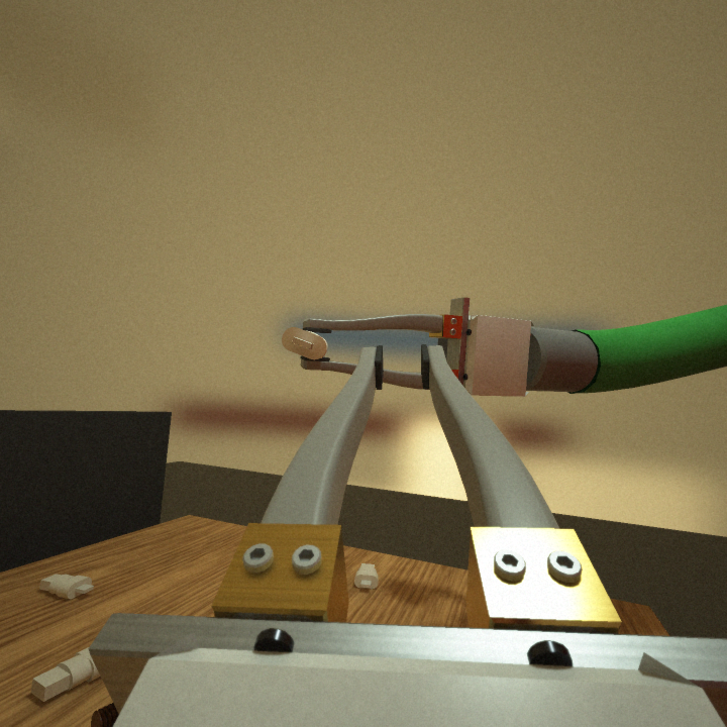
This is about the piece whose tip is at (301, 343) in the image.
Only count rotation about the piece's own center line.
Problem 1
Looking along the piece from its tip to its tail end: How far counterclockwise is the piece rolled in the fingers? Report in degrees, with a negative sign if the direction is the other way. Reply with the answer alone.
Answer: -17.4
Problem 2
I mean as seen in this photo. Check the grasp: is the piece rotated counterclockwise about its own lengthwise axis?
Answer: no
